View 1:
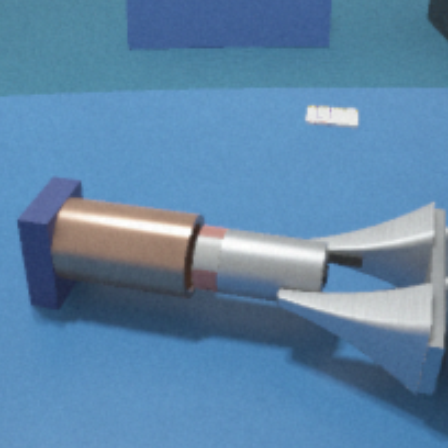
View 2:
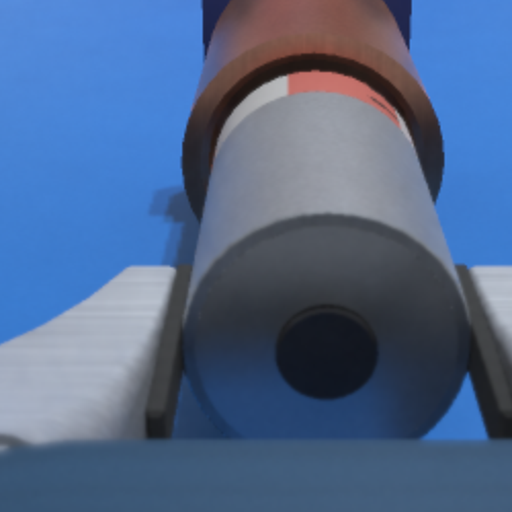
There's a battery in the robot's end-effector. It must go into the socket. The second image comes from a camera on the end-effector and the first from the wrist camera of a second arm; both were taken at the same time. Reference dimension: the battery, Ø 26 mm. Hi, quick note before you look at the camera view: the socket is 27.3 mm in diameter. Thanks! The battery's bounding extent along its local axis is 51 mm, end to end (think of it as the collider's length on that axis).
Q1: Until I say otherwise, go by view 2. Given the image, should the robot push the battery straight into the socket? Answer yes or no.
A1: Yes. It's lined up and straight, so push it straight in.
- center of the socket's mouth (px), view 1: x=195, y=256
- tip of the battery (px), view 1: x=200, y=257
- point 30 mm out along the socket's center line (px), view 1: x=268, y=267
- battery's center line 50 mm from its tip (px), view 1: x=324, y=275
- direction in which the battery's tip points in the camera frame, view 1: [-0.97, -0.13, 0.21]
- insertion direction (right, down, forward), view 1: [-0.97, -0.13, 0.21]
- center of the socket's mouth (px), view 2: x=312, y=164
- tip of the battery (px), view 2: x=314, y=170
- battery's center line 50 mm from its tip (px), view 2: x=326, y=349
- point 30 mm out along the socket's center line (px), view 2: x=318, y=253
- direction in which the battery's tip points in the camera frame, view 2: [0.00, -0.40, 0.92]
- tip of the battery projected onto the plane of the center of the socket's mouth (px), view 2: x=314, y=165
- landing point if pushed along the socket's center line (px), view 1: x=195, y=256
